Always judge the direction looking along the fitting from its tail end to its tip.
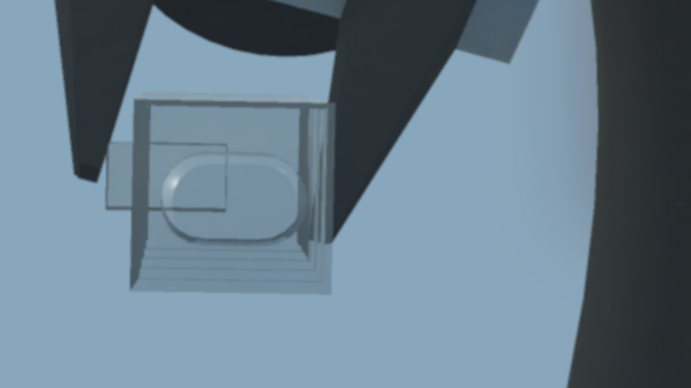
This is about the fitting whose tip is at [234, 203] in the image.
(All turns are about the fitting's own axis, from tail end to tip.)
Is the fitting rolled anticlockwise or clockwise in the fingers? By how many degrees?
13.9° clockwise

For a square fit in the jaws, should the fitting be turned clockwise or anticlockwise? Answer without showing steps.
anticlockwise
